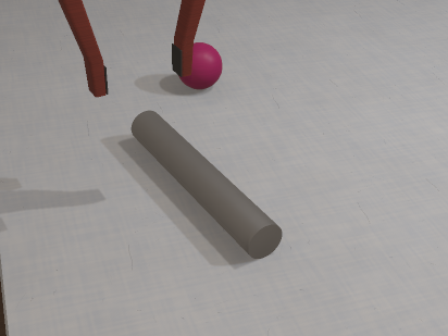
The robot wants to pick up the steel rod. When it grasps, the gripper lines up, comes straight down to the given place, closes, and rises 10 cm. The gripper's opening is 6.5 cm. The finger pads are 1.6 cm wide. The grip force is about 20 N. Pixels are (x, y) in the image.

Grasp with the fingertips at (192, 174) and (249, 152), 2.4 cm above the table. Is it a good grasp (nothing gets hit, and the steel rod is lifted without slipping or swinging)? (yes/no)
no
